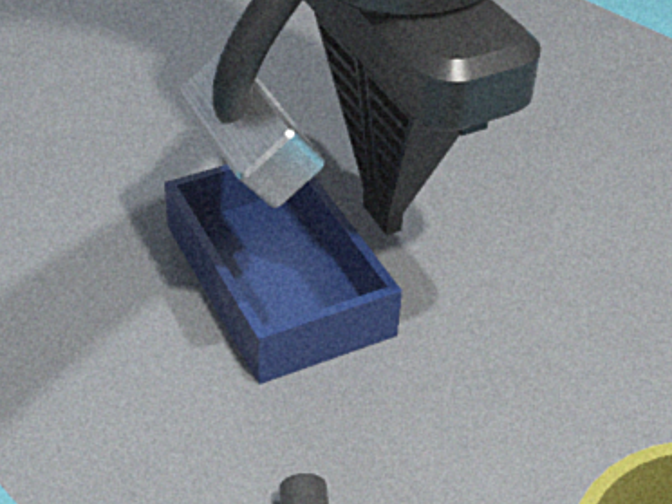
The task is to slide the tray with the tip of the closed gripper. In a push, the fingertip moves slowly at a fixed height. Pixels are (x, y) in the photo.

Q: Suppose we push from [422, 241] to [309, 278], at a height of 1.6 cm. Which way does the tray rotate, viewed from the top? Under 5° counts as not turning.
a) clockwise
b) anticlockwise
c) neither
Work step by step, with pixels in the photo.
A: In the photo, it goes mostly left.
The center of mass is at [276, 262]. Projected to the push's height, it's at [276, 250].
The push's line passes below the center of mass.
Pushing left, below the center of mass, turns it clockwise.
Answer: a
